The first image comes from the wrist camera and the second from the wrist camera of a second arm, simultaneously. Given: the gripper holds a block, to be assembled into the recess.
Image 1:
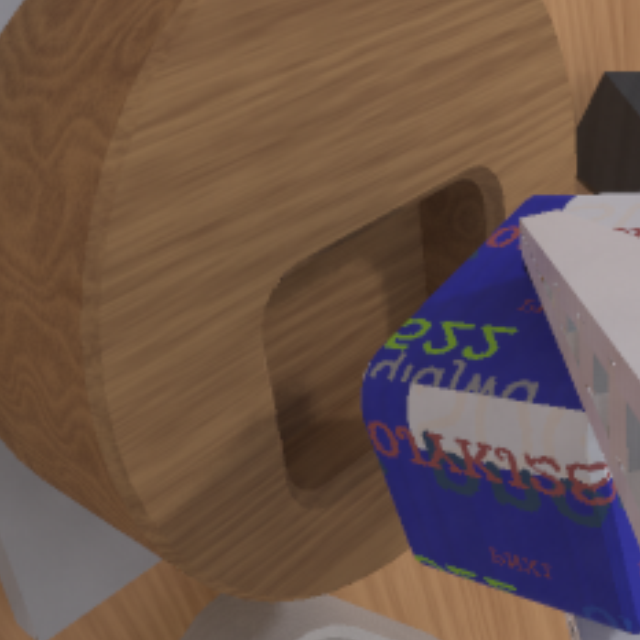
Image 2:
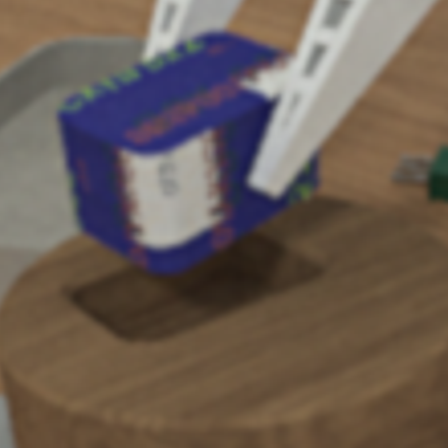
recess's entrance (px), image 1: (402,334)
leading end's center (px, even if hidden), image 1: (480,373)
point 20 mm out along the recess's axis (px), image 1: (531,371)
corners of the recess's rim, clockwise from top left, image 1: (265,296), (494,167), (504,363), (304,512)
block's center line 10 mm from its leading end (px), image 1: (555,384)
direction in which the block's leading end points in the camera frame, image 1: [-0.67, -0.12, 0.74]
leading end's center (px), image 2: (199,205)
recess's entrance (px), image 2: (196,275)
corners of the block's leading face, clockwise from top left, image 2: (71,225), (227,140), (326,184), (167,280)
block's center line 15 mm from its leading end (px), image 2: (192,139)
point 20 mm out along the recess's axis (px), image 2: (186,184)
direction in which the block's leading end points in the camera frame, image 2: [0.12, 0.85, 0.51]
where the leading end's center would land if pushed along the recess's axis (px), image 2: (206,269)
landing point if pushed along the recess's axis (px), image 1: (389,346)
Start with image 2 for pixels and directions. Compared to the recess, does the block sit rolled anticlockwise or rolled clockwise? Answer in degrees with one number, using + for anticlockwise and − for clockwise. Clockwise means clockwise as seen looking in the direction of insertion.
8
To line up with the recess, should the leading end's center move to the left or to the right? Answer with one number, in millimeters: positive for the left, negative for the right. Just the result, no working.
2.2
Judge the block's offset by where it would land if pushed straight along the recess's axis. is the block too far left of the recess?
no
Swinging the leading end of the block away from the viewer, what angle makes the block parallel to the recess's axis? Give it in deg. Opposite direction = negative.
-8
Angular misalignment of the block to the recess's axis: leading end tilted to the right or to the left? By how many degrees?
1 degree right
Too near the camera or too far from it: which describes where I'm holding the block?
Too far from it.
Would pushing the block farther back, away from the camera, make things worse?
Yes
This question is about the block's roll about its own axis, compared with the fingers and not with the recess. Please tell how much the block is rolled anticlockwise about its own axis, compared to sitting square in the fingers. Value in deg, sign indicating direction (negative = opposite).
4
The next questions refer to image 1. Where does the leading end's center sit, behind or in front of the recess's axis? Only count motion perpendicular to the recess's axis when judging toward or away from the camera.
in front
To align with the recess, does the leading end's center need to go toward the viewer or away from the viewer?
away
